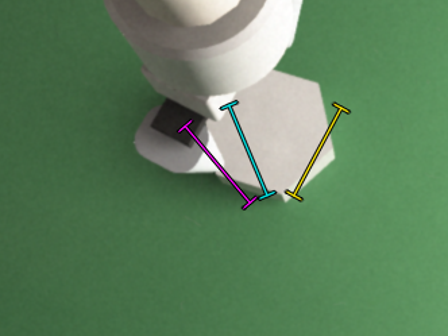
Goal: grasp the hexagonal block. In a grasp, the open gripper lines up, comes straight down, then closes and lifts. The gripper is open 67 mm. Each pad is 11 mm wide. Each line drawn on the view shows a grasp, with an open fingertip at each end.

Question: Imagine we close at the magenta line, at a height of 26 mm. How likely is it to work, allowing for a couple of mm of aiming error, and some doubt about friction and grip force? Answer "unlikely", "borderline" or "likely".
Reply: unlikely
